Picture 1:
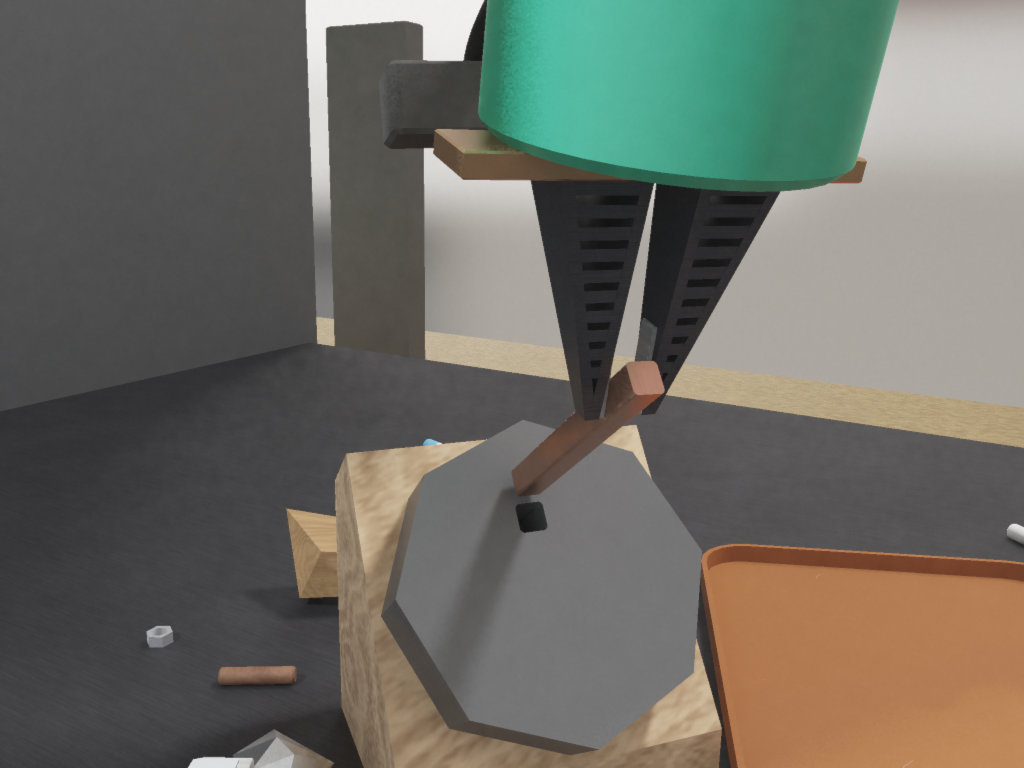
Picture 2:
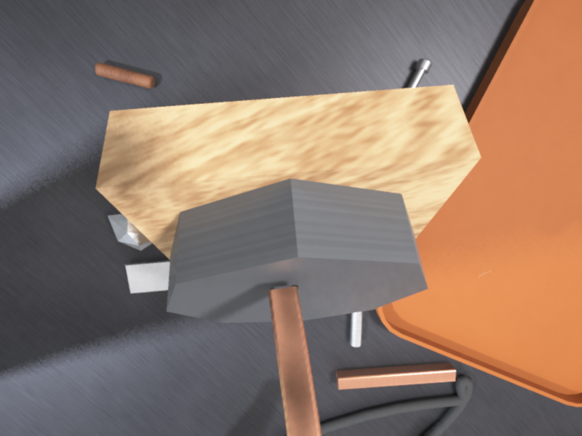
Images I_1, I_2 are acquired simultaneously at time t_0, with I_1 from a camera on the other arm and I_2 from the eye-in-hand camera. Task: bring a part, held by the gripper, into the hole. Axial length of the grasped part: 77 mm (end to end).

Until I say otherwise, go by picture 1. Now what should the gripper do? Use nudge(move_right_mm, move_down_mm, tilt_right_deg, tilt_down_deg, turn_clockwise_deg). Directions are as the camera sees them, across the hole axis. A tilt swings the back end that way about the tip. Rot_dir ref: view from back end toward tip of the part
nudge(2.7, 10.3, -4, 1, 0)
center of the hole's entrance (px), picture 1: (531, 517)
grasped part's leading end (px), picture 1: (526, 481)
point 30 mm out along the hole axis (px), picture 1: (564, 486)
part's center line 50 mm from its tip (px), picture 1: (597, 420)
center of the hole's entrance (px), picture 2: (284, 289)
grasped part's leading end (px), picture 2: (283, 291)
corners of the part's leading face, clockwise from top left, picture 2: (267, 290), (297, 285), (297, 292), (269, 297)
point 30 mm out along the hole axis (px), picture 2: (291, 386)
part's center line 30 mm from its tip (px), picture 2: (299, 398)
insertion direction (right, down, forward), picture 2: [-0.08, -0.90, 0.43]
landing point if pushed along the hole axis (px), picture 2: (282, 281)
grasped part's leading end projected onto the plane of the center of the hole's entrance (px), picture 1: (523, 485)

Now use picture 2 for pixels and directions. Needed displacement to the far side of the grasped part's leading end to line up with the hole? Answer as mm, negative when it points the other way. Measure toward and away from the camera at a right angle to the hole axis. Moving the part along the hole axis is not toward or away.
10.6

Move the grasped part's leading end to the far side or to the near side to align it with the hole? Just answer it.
far side
